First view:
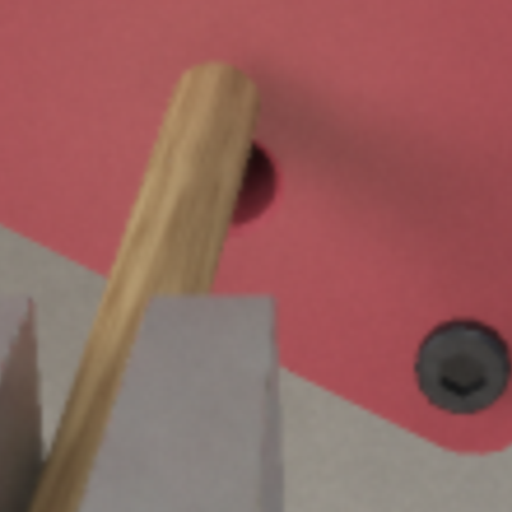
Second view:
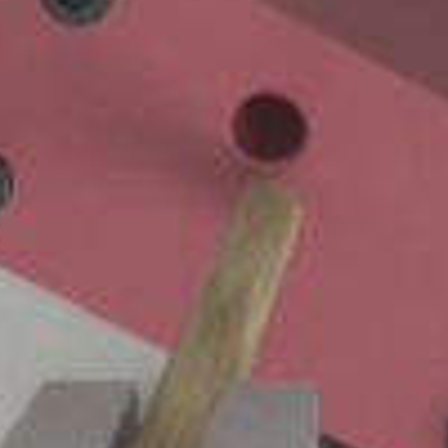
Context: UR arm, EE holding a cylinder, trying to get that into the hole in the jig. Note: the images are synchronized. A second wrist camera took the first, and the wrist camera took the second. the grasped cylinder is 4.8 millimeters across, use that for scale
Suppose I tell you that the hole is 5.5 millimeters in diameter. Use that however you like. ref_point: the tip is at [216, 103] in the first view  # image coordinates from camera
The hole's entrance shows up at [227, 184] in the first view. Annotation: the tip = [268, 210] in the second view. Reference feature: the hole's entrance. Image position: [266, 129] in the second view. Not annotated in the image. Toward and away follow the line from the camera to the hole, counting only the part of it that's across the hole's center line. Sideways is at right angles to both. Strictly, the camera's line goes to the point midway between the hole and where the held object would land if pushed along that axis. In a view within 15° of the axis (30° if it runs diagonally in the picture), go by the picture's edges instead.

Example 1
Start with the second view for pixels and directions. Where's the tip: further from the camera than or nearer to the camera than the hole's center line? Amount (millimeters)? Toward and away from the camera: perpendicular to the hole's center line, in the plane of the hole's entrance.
further, 5.2 mm
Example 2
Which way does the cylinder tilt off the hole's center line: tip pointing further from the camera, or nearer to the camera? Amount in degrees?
further, 1°
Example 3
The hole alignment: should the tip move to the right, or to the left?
left
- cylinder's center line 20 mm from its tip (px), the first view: [165, 267]
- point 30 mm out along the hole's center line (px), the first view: [150, 441]
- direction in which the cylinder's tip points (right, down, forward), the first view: [0.00, -0.36, 0.93]
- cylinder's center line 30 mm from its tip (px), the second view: [207, 368]
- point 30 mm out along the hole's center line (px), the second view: [205, 284]
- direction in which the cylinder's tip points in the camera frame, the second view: [0.00, -0.29, 0.96]
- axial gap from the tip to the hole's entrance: 1.8 mm
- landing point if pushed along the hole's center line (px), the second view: [271, 201]
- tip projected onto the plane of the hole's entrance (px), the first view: [220, 91]
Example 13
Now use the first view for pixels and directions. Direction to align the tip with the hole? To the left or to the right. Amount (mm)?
right, 1.9 mm
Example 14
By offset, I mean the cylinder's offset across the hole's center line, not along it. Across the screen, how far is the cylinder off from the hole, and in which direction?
1.9 mm to the left
